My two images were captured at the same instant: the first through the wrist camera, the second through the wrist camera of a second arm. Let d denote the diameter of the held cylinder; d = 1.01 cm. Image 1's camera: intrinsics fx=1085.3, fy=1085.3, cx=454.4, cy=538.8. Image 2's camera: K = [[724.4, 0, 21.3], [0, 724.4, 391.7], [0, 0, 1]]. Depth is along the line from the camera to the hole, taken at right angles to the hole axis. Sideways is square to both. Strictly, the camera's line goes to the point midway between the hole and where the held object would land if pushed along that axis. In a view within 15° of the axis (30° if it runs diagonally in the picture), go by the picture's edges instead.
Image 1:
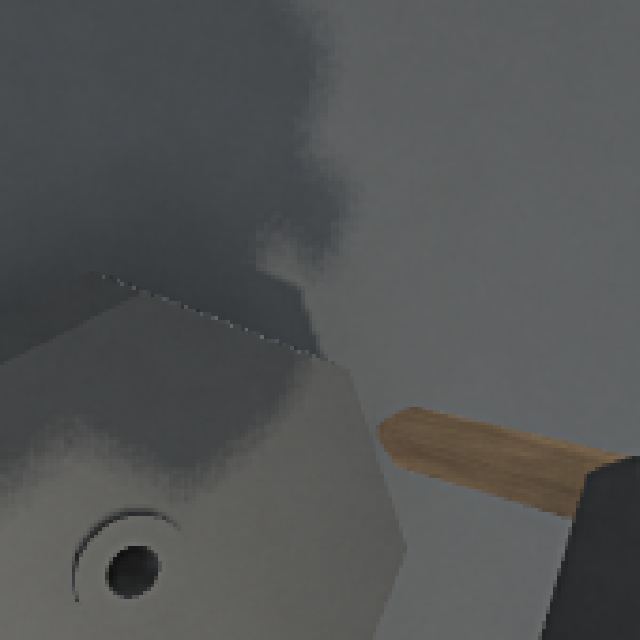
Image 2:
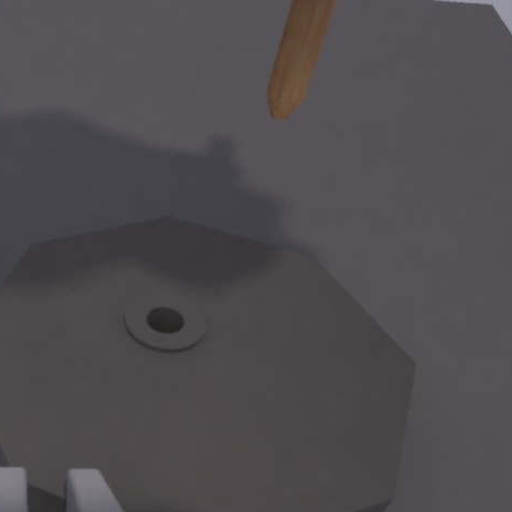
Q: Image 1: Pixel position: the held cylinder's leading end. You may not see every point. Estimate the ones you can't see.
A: (388, 431)
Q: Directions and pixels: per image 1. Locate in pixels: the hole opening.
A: (133, 571)
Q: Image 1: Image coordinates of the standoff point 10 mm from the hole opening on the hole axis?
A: (157, 591)
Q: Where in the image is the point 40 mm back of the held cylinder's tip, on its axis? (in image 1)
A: (571, 480)
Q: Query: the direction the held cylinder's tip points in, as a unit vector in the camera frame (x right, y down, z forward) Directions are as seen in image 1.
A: [-0.67, -0.24, 0.70]
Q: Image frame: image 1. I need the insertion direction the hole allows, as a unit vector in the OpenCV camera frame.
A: [-0.64, -0.34, 0.69]
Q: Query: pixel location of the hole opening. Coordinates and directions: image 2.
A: (165, 320)
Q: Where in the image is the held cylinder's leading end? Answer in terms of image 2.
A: (279, 117)
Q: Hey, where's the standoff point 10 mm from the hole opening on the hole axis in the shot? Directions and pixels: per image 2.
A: (171, 293)
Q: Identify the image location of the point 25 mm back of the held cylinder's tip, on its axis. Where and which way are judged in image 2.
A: (309, 15)
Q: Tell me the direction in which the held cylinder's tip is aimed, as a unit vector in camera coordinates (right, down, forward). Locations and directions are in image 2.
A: [-0.05, 0.72, 0.69]
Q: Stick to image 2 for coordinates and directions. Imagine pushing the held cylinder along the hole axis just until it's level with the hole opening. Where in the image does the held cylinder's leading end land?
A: (240, 245)
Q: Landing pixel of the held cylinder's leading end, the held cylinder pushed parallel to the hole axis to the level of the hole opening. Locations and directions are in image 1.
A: (255, 372)
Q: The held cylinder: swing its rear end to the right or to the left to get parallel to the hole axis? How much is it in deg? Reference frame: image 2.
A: 0 degrees
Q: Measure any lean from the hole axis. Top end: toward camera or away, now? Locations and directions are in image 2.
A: away
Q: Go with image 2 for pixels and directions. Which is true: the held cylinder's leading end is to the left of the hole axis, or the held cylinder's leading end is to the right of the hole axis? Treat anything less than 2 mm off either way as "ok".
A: Right
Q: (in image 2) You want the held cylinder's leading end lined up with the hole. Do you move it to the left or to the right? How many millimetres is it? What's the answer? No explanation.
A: Left, 15.4 mm
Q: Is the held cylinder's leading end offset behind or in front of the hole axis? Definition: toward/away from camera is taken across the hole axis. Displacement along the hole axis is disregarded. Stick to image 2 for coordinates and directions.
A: Behind
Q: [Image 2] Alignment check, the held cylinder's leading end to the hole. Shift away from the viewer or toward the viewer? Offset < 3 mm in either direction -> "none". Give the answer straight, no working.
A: Toward
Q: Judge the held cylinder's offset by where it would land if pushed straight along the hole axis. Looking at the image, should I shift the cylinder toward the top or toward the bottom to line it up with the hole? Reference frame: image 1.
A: Shift it toward the bottom of the image.
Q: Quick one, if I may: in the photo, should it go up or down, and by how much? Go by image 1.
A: Down, 44.1 mm
